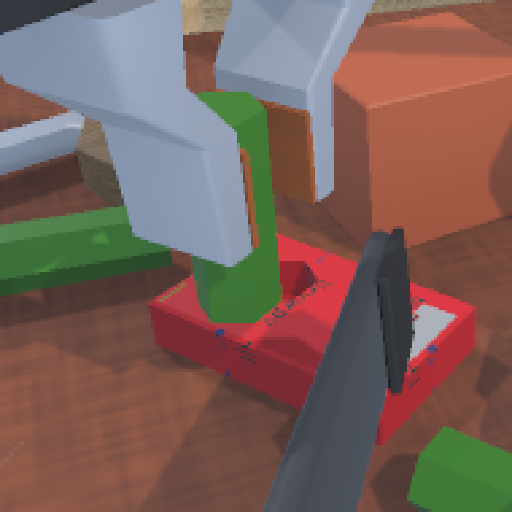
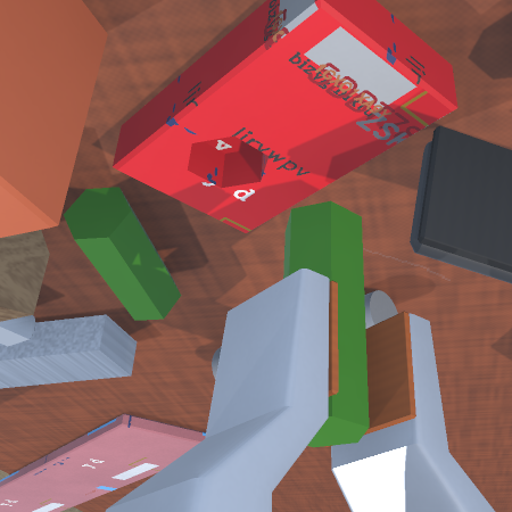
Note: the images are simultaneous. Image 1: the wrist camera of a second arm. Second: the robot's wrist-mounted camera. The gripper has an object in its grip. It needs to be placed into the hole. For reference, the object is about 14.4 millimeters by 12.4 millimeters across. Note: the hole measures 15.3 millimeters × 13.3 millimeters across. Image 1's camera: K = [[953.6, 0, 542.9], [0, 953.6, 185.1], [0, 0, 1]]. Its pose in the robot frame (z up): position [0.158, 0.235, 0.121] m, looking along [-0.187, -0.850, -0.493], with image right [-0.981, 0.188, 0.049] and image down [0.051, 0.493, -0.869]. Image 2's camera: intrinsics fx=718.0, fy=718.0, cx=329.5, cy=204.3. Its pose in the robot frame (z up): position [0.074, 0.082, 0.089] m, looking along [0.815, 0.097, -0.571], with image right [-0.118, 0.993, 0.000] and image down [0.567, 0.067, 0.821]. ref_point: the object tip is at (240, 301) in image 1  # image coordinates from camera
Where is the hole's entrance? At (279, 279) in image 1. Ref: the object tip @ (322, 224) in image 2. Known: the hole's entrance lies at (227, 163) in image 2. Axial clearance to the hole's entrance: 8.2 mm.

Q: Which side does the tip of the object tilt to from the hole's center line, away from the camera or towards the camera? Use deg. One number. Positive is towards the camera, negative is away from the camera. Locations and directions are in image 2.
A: -0.9

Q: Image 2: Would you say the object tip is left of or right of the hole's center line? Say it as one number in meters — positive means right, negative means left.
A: 0.0174

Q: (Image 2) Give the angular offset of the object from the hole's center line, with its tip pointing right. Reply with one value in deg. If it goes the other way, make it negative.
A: -0.1

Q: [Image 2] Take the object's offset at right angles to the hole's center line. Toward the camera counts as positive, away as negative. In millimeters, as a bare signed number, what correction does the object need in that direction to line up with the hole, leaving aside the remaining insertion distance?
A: 5.5

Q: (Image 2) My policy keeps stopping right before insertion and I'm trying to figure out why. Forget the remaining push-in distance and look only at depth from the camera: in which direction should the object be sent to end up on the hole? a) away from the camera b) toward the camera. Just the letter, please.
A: b

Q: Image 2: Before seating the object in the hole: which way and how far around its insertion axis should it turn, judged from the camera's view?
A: clockwise 3.8°
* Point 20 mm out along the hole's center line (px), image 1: (269, 191)
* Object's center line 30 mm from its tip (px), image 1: (223, 149)
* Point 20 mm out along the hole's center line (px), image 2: (217, 261)
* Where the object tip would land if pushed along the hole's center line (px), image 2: (323, 187)
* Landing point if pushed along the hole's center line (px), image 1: (245, 338)

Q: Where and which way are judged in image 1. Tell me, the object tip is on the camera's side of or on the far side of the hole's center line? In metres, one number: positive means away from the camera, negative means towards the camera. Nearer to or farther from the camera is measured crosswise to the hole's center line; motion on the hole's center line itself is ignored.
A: -0.0167

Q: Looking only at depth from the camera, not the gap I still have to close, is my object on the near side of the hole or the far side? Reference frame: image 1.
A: It's on the near side.
